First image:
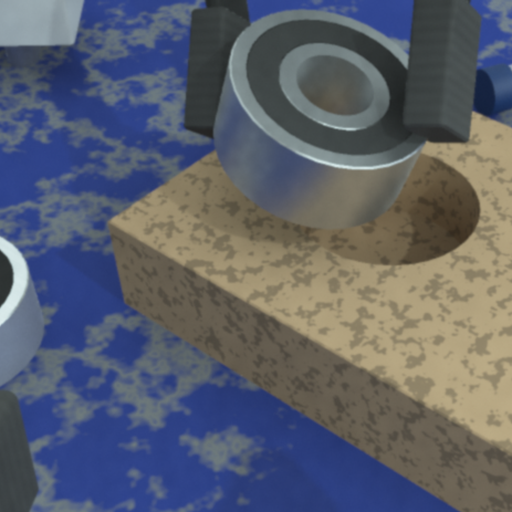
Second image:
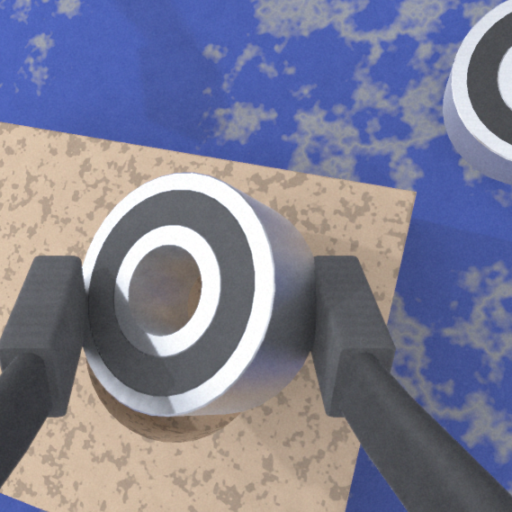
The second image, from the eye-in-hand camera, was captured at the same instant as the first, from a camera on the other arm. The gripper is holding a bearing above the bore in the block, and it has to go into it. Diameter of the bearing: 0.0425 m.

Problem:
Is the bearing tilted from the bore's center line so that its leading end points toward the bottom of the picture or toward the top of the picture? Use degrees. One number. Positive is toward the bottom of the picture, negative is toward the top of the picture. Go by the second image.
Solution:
2

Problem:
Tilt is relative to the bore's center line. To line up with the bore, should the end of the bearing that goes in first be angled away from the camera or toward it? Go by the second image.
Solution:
away

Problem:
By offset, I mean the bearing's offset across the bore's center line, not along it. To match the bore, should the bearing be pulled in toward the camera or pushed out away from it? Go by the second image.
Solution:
Pushed out
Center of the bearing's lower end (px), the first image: (311, 149)
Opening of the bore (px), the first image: (386, 202)
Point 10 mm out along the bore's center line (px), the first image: (389, 165)
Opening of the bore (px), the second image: (171, 344)
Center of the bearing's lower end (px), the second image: (220, 303)
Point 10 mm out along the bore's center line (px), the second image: (156, 344)
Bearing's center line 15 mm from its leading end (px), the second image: (176, 292)
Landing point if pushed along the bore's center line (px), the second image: (236, 308)
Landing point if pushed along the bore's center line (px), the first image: (311, 205)
